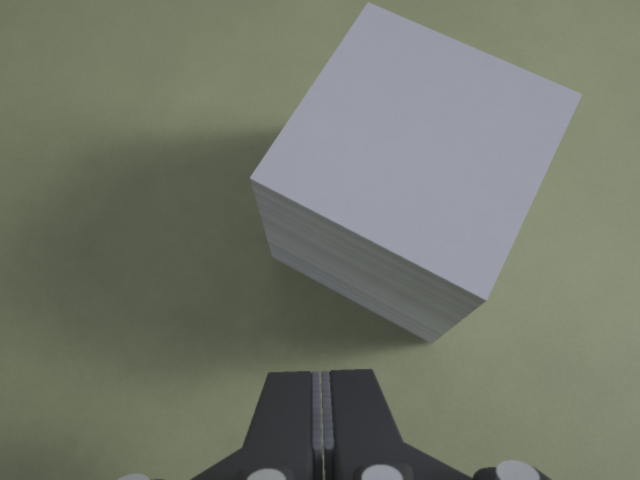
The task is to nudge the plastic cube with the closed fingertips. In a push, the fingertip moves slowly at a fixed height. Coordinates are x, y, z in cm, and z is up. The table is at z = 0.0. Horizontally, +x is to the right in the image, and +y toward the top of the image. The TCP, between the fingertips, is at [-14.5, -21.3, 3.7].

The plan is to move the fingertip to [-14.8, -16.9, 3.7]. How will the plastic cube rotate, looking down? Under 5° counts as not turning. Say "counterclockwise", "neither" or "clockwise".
clockwise
